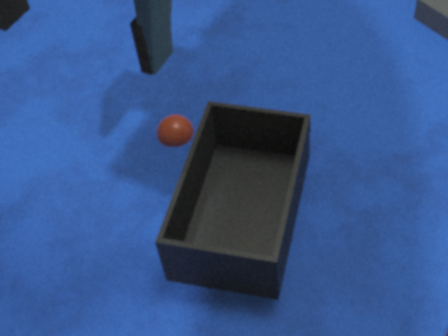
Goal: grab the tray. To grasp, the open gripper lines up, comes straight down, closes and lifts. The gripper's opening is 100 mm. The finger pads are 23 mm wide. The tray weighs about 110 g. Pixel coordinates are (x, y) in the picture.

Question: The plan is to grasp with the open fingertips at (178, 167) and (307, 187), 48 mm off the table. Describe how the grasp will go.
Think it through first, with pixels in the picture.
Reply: Way in: clear.
The fingers overlap it by 6 mm from their tips.
Width at the pads: 84 mm
Once gripped, the pads press on it head-on.
Weight: about 110 g
Center of mass: (241, 199), 1 mm horizontally from the middle of where it's gripped
The pads can hold that.
Answer: It's held firmly, and lifts cleanly.
